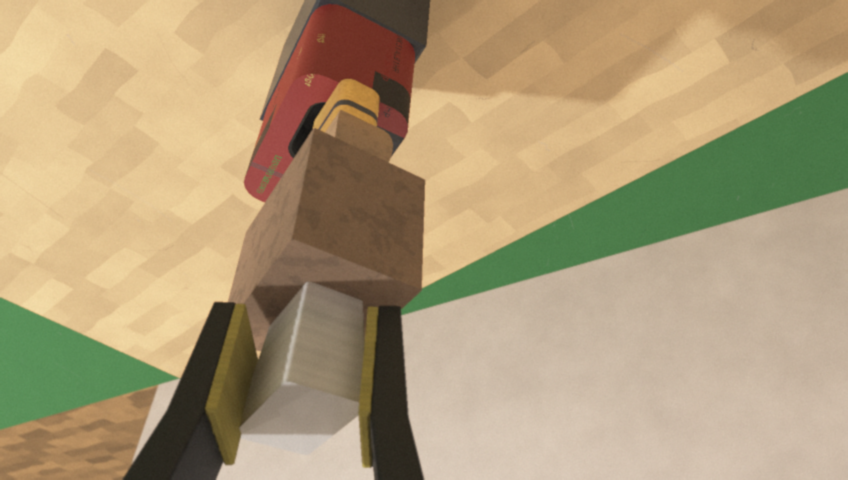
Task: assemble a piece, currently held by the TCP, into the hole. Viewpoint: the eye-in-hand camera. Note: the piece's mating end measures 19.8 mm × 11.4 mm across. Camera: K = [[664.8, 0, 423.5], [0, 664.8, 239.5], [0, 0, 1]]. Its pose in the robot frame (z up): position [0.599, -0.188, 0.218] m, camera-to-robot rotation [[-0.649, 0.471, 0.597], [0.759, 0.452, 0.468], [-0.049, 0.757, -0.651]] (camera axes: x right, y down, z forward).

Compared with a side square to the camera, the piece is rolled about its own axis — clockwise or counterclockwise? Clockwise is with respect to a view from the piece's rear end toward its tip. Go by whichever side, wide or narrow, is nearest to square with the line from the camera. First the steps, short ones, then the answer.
Across its tip, its midline runs from (327, 100) to (364, 118)
Square to the camera, that would run from (325, 105) to (367, 113)
So it's rolled about 20° clockwise
Answer: clockwise
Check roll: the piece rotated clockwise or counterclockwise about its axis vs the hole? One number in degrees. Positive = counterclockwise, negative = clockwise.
-3
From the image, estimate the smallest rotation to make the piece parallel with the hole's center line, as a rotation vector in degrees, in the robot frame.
[1, 1, 0]
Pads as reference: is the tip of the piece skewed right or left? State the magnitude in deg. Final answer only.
right, 1 deg
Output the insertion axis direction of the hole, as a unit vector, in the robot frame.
[0.00, 0.00, -1.00]
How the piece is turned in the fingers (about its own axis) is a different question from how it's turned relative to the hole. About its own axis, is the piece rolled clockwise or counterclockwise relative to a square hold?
clockwise
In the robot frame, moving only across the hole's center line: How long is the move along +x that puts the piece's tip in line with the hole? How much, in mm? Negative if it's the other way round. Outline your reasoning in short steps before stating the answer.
Move right ≈ -4.0 mm, along [-0.43, 0.90, 0.00]
Move farther from the camera ≈ 12.2 mm, along [0.90, 0.43, 0.00]
x: -4.0 × -0.43 + 12.2 × 0.9 = 12.7 mm
Answer: +12.7
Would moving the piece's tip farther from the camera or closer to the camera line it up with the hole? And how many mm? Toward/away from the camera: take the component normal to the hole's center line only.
farther, 12.2 mm
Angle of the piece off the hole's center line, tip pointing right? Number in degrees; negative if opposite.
-1
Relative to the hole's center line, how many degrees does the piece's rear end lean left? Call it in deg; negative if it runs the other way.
-1
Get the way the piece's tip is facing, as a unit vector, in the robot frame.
[0.01, -0.02, -1.00]
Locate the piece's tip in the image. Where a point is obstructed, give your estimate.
(346, 109)
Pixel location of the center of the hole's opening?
(324, 138)
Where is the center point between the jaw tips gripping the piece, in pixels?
(311, 333)
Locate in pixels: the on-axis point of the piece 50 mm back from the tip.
(323, 258)
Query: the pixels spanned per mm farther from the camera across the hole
2.7
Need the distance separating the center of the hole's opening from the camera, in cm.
18.7 cm
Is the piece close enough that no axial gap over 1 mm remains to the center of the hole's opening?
yes
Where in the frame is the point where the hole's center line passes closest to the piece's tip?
(324, 140)
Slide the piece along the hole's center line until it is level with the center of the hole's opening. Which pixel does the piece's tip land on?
(346, 108)
